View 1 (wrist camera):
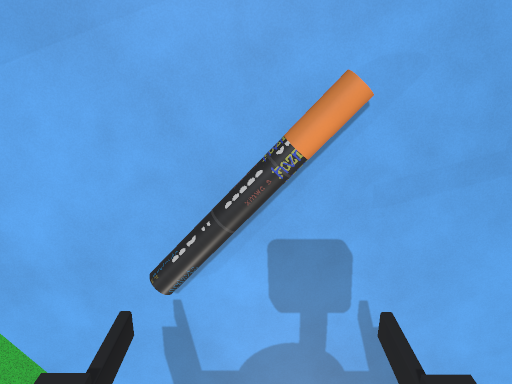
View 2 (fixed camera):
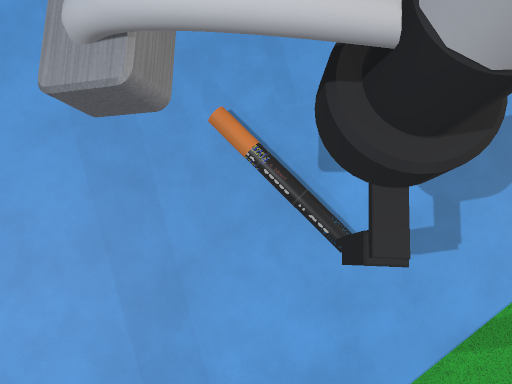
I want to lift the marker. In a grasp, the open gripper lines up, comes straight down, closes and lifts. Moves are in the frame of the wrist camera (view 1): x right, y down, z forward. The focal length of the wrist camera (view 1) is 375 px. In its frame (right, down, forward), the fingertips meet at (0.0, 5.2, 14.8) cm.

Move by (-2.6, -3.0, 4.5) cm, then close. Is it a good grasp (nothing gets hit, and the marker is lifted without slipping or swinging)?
Yes

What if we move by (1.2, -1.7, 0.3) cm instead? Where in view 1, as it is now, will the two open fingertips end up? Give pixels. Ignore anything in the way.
(165, 279) and (405, 280)

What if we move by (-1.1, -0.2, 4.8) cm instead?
(142, 286) and (327, 287)

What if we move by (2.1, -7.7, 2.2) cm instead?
(196, 137) and (409, 137)

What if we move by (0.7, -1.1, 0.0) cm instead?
(151, 296) and (397, 297)

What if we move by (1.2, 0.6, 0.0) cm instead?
(164, 339) and (410, 340)

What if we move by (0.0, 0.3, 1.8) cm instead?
(146, 315) and (365, 316)

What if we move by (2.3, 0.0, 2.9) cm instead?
(202, 302) and (408, 303)
